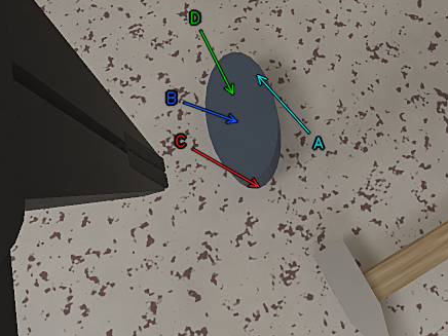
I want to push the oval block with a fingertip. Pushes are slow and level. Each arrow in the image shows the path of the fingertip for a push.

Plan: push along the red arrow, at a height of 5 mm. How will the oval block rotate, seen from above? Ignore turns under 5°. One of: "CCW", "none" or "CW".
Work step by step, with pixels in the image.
The push goes from [192, 148] to [258, 186].
In the image, it goes mostly right.
The center of mass is at [245, 121]. Projected to the push's height, it's at [247, 127].
The push's line passes below the center of mass.
Pushing right, below the center of mass, turns it counterclockwise.
Answer: CCW
